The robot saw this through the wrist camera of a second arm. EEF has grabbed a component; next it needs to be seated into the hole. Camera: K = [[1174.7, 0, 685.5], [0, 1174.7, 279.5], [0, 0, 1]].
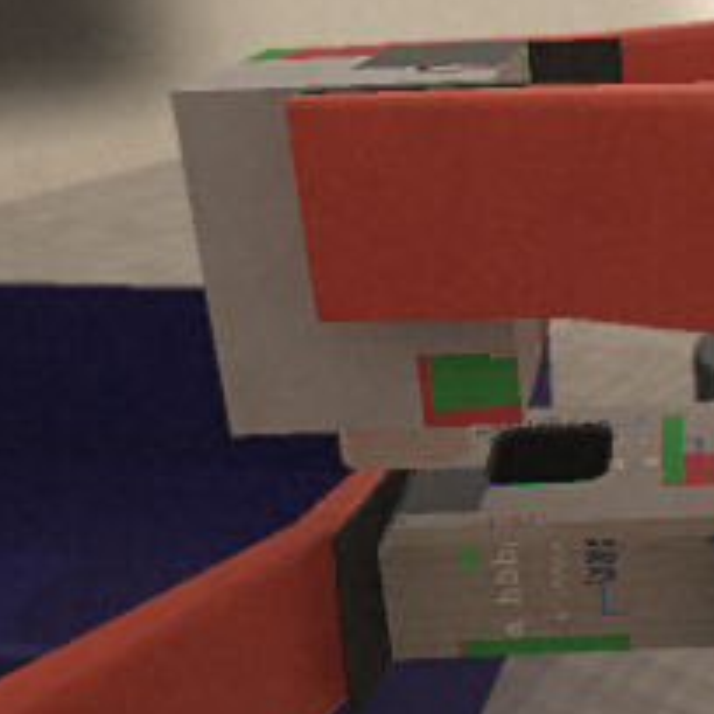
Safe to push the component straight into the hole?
Not yet. Move the component 15 mm to the right and 11 mm further from the camera. Then slide it straight in.
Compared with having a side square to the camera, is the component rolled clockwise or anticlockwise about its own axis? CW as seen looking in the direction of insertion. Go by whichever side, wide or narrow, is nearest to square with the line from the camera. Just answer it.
Clockwise
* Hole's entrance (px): [550, 452]
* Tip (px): [414, 441]
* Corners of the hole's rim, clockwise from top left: [501, 430], [609, 425], [603, 478], [485, 482]
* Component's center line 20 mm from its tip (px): [393, 268]
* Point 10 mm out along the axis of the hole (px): [544, 378]
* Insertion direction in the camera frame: [0.04, 0.94, 0.33]
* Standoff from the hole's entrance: 9 mm
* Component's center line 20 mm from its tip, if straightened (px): [393, 268]
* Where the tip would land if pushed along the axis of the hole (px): [424, 515]
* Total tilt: 0.0°
